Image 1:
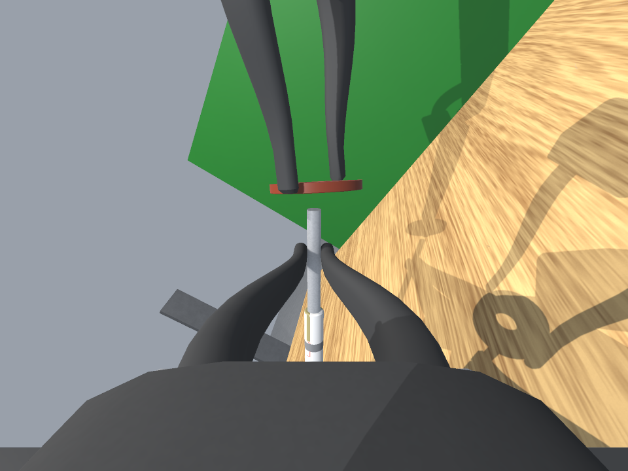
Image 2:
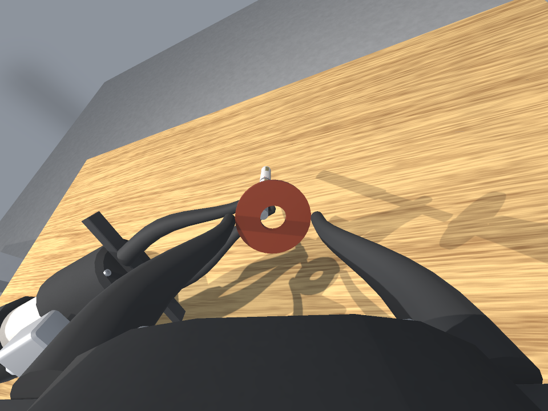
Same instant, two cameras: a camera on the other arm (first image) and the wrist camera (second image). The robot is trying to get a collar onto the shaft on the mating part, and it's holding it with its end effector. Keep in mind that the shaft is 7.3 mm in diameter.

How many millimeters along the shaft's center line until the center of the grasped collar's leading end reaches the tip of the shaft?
8.2 mm

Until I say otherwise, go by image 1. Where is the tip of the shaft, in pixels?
(314, 209)

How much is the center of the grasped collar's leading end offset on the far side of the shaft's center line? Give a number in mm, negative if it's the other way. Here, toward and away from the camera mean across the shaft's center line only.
+7.0

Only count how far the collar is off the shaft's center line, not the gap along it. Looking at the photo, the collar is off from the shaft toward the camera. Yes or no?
No

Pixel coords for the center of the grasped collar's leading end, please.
(316, 191)

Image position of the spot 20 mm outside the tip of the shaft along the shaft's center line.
(314, 168)

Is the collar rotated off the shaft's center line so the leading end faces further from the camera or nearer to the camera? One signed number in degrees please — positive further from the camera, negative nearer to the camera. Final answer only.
-7

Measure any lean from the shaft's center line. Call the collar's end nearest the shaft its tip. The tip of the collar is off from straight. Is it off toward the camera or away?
toward

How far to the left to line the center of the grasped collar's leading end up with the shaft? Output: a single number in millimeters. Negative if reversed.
+1.2

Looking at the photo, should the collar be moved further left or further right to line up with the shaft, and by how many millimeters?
Further left, 1.2 mm

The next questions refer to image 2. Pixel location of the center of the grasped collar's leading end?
(272, 216)

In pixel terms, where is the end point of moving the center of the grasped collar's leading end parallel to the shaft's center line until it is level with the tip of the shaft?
(272, 211)

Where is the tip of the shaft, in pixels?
(262, 214)

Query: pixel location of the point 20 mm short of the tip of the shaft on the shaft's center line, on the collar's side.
(261, 227)

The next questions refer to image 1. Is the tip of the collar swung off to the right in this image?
Yes.

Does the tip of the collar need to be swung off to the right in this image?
No.

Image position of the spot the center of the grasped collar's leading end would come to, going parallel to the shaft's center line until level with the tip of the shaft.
(316, 206)

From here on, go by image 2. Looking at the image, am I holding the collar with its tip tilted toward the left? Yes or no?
Yes

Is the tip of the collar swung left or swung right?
It's swung left.
